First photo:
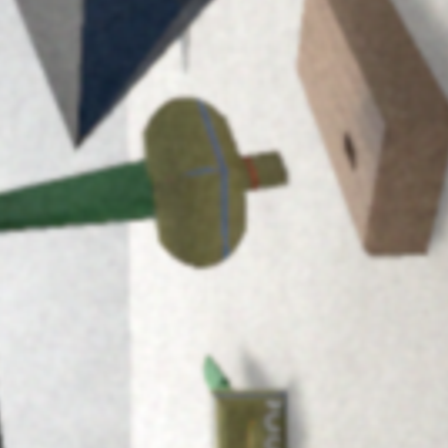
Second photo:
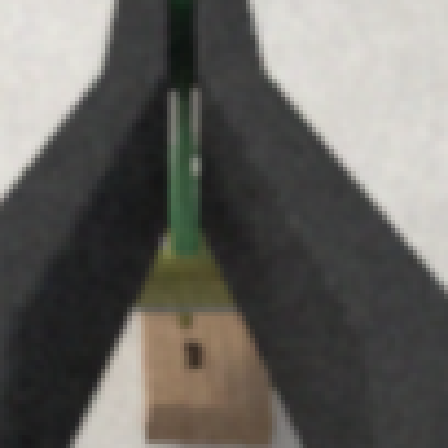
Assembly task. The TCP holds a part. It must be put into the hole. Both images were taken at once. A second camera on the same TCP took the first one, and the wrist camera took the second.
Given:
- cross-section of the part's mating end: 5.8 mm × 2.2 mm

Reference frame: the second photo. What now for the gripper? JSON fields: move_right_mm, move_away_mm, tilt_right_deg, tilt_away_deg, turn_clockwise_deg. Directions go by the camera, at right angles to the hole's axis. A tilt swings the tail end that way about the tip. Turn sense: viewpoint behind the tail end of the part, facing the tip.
{"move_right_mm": 1.8, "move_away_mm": 0.3, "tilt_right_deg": 4, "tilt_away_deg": 5, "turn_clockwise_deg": -3}
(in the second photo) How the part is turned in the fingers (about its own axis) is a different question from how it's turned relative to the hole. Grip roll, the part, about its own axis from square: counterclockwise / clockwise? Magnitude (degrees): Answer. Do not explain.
0.0 degrees
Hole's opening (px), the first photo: (350, 150)
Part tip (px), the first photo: (283, 167)
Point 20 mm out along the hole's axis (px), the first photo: (171, 160)
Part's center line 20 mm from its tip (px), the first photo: (111, 194)
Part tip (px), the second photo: (185, 316)
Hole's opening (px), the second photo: (194, 354)
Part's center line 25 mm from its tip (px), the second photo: (184, 177)
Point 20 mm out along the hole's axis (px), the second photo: (205, 243)
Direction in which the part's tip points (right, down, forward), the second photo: [0.05, 0.84, 0.55]
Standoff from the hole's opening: 7 mm
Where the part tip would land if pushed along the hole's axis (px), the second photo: (182, 354)
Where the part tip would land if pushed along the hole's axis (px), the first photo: (348, 164)
